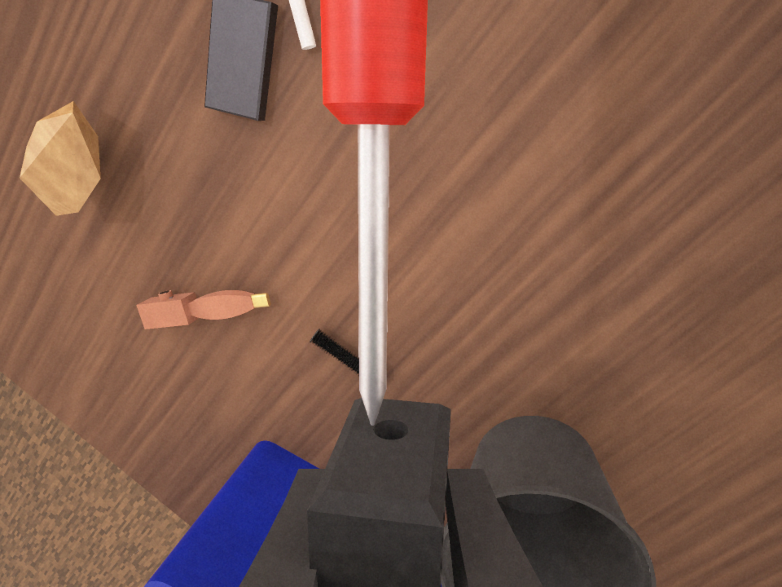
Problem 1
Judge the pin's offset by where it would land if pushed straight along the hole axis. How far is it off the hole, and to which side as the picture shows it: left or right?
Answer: 2 mm to the left
